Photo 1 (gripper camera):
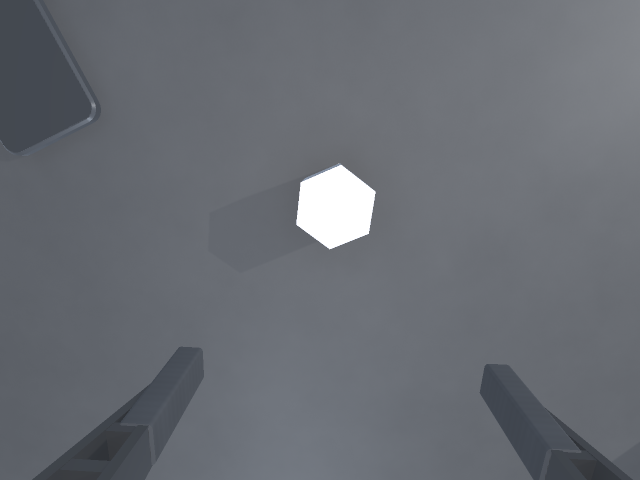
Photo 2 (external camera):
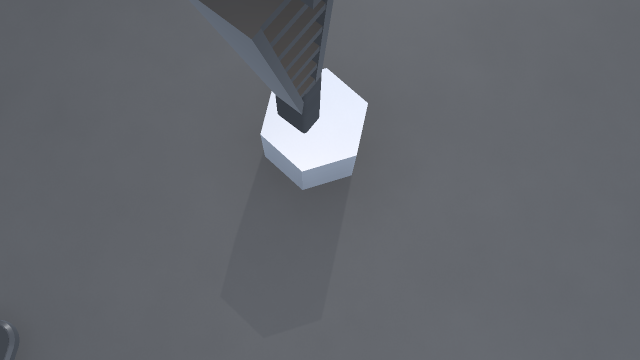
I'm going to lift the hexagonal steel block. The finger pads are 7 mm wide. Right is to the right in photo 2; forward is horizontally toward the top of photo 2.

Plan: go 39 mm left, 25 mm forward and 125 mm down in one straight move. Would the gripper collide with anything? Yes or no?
No
